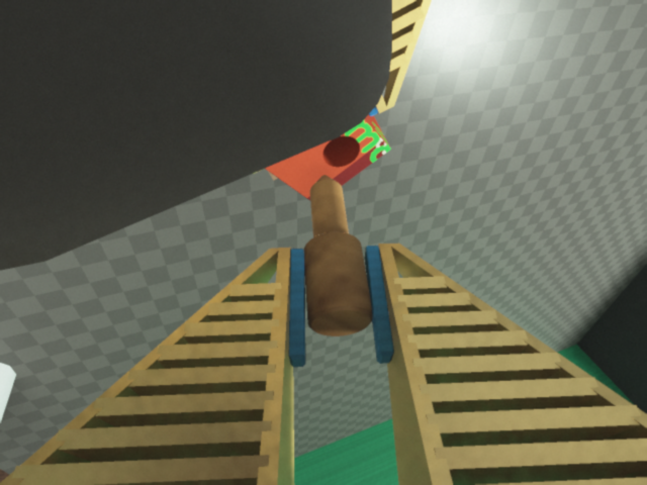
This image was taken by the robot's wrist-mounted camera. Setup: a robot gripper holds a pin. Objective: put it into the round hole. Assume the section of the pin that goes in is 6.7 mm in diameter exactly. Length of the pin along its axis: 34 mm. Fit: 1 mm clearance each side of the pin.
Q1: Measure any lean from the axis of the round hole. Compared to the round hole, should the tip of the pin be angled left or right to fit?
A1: Left.
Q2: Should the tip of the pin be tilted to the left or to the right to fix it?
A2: The tip should be tilted to the left.
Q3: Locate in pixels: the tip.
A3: [324, 177]
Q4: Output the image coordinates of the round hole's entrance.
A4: [341, 152]
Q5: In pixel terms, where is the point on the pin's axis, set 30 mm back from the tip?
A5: [338, 304]
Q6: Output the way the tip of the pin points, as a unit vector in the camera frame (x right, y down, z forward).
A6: [-0.08, -0.80, 0.59]
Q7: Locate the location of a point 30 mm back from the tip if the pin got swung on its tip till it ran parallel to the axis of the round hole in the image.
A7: [364, 297]
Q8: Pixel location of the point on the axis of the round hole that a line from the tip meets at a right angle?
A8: [349, 172]
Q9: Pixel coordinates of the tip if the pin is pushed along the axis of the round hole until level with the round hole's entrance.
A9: [317, 156]
